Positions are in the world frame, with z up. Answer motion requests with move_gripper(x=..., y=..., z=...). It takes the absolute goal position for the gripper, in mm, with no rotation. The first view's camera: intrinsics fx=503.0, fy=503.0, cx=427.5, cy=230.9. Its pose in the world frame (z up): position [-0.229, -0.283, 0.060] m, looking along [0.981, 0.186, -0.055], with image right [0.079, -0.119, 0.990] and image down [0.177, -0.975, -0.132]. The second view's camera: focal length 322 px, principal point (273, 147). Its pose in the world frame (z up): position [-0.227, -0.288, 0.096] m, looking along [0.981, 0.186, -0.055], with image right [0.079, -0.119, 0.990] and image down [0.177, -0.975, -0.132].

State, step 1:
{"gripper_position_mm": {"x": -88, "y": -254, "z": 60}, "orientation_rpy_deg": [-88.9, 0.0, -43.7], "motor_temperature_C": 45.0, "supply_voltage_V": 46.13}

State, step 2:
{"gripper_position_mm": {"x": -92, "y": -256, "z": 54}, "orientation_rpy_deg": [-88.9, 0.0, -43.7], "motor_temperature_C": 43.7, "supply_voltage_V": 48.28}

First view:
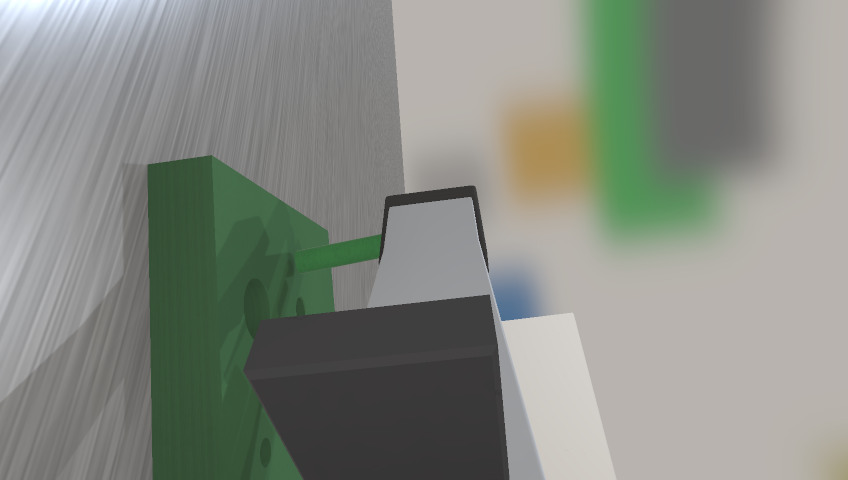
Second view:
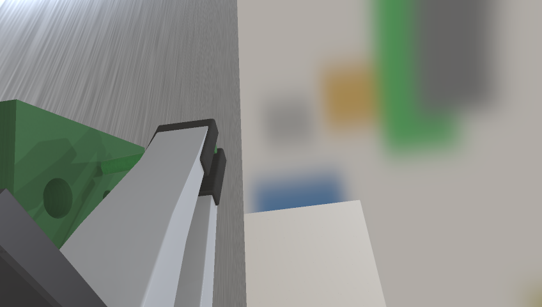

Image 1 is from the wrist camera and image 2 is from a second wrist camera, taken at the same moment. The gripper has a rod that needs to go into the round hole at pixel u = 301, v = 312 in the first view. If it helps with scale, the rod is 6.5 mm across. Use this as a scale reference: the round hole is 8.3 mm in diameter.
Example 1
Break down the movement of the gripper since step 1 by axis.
{"x": -4, "y": -2, "z": -6}
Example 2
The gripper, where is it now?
{"x": -92, "y": -256, "z": 54}
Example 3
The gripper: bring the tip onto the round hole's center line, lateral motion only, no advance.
move_gripper(x=-87, y=-269, z=54)
